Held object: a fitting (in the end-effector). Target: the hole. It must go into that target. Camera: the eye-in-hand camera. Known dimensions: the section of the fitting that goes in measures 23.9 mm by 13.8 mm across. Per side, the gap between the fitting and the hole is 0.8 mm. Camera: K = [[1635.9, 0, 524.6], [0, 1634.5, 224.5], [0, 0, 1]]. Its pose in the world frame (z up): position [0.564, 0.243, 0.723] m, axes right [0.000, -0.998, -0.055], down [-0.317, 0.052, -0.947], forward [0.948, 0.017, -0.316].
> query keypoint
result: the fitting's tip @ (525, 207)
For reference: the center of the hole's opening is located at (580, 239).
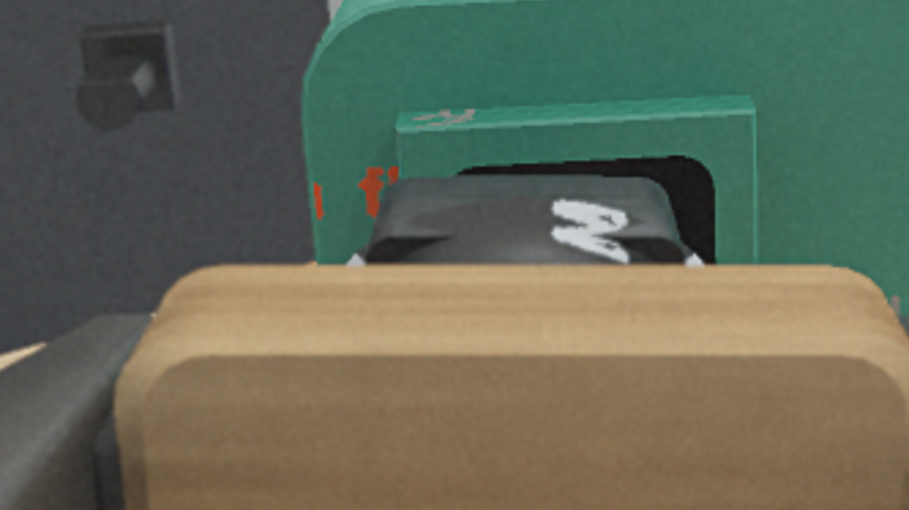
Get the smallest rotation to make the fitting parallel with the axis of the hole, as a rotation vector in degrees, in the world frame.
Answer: [0, 0, 0]
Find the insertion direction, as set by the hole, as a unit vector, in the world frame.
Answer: [1.00, 0.00, 0.00]
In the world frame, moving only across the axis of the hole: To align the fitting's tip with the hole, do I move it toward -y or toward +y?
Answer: -y
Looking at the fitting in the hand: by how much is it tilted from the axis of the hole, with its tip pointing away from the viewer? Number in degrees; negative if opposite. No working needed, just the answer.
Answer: 0
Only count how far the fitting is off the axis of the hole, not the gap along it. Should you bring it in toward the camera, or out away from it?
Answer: Out away from it
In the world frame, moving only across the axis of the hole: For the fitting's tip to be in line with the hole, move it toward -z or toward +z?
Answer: -z
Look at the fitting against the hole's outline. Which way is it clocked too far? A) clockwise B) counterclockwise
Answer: A
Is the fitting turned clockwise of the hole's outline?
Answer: Yes.
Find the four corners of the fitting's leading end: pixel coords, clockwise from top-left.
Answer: (468, 175), (582, 175), (581, 238), (468, 238)
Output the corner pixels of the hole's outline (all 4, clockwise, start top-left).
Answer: (441, 168), (713, 153), (716, 308), (452, 321)
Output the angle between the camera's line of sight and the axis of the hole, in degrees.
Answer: 19°
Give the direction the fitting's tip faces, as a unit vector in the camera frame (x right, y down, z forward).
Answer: [0.00, -0.32, 0.95]
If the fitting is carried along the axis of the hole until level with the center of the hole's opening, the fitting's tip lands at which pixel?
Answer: (525, 190)
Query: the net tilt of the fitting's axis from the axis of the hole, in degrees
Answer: 0°
